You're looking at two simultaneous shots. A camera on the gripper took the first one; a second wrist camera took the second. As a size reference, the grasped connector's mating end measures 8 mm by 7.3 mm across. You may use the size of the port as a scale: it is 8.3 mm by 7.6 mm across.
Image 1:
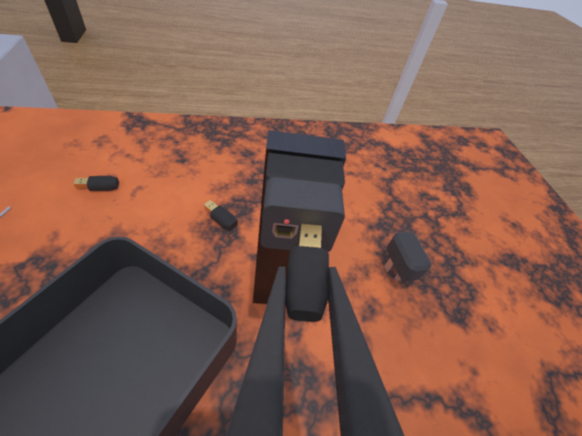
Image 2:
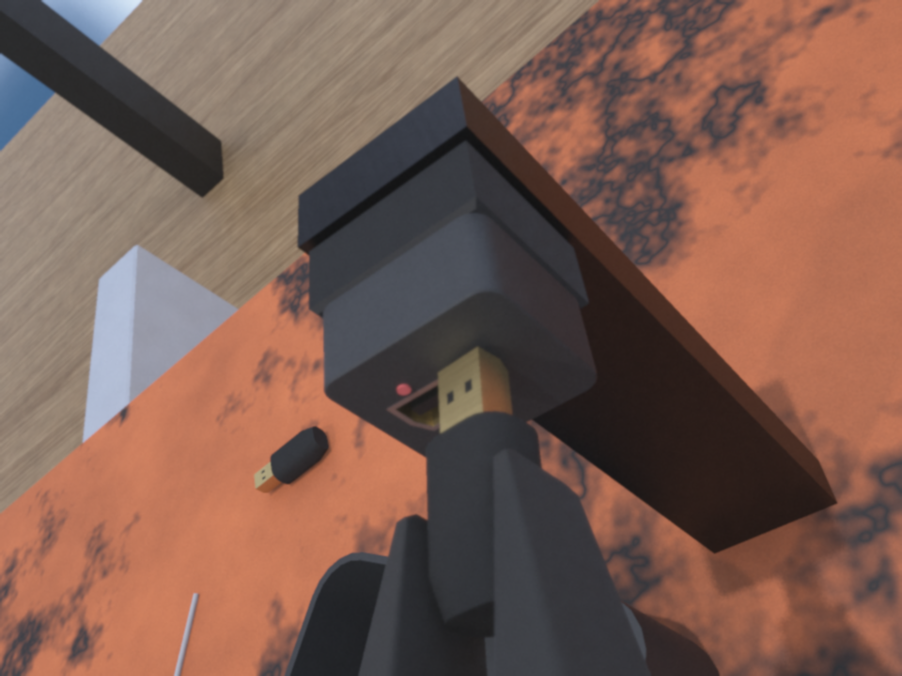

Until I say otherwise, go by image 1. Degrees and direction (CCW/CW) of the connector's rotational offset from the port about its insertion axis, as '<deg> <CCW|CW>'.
8 CCW
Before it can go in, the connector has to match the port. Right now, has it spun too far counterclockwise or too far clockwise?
counterclockwise
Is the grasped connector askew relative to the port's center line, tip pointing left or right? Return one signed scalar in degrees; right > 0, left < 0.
4
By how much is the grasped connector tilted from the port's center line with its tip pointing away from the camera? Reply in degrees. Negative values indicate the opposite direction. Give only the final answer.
1
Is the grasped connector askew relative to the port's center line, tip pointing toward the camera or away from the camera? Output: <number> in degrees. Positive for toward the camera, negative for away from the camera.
-1
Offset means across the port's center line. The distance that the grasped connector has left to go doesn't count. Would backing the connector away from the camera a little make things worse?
No
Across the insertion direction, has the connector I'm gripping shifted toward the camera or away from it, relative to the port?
It has shifted toward the camera.
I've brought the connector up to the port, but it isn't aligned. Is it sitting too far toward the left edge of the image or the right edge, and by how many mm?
The right edge, 10.9 mm
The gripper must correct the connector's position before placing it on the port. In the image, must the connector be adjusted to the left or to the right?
To the left
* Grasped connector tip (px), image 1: (311, 230)
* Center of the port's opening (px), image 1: (284, 231)
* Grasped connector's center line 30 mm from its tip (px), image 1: (306, 298)
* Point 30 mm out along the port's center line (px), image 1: (281, 299)
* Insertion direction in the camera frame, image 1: [0.02, -0.77, 0.64]
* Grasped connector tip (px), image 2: (475, 368)
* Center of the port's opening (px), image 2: (432, 407)
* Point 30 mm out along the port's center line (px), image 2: (453, 595)
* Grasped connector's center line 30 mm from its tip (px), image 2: (490, 567)
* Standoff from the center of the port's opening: 0.5 mm
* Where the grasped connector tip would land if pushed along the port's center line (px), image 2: (475, 366)
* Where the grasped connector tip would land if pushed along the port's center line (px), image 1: (311, 229)
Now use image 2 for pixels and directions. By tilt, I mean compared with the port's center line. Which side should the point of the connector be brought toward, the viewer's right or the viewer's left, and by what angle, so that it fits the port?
The viewer's left, 4°
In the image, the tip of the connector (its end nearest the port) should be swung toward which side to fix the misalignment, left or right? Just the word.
left
